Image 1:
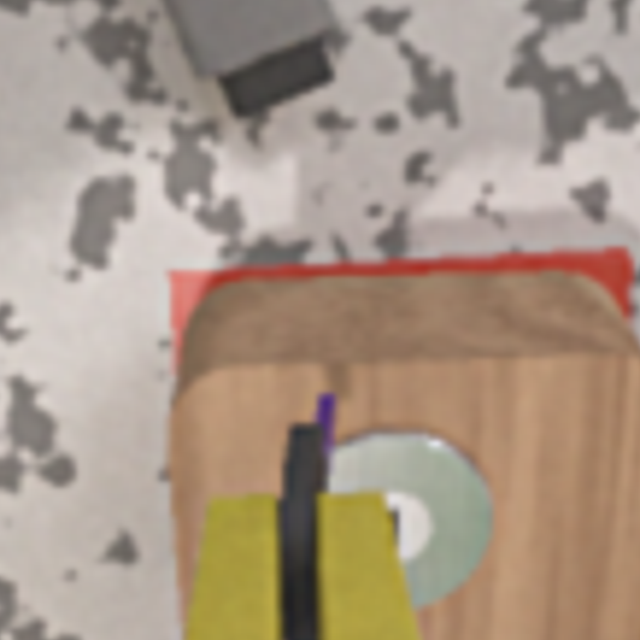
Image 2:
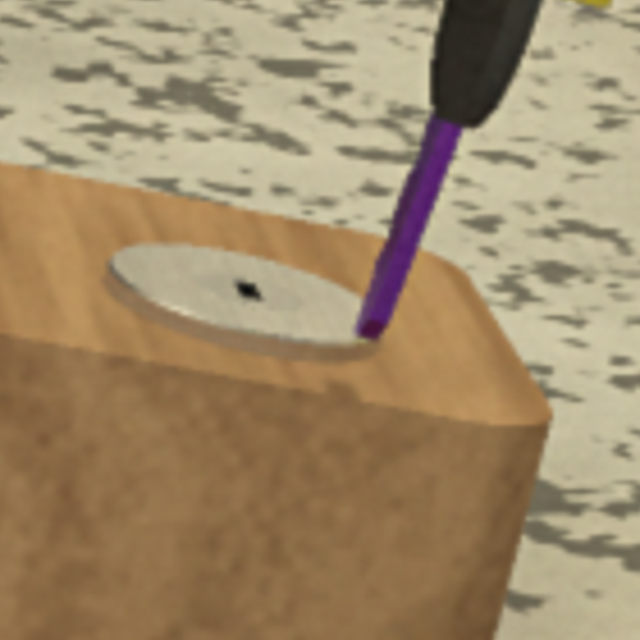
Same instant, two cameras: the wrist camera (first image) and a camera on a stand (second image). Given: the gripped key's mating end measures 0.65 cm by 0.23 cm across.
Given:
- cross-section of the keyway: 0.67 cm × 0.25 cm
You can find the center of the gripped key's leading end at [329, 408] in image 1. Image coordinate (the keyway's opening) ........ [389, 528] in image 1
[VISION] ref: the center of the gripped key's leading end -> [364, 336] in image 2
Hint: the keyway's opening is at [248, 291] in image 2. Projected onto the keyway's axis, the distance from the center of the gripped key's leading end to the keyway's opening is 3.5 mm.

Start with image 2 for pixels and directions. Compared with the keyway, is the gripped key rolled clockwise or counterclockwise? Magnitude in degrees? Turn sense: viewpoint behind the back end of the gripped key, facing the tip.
Can't tell exactly from this view: somewhere between 16° clockwise and 20° counterclockwise. I'd look again from closer, or from another side.
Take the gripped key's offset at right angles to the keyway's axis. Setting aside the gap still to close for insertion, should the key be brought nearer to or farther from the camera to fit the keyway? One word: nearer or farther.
farther
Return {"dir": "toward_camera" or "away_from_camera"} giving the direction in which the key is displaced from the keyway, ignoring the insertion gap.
{"dir": "toward_camera"}
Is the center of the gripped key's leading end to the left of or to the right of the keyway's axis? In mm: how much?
right, 13.4 mm
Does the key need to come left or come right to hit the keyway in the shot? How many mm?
Left, 13.4 mm
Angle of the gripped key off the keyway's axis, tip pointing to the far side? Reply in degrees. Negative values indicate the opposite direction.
2
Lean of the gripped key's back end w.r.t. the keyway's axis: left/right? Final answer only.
right
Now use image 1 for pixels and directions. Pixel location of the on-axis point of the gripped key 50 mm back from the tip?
[296, 588]
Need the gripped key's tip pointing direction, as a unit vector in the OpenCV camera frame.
[0.06, -0.28, 0.96]
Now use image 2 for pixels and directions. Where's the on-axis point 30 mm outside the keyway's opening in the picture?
[311, 32]
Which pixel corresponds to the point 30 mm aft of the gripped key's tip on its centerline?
[462, 79]
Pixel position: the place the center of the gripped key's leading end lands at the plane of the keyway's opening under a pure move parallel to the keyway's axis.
[356, 366]
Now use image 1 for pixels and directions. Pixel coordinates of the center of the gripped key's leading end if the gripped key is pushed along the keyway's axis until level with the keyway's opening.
[328, 397]
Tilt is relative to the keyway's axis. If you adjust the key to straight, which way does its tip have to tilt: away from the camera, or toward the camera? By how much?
Toward the camera, 4 degrees
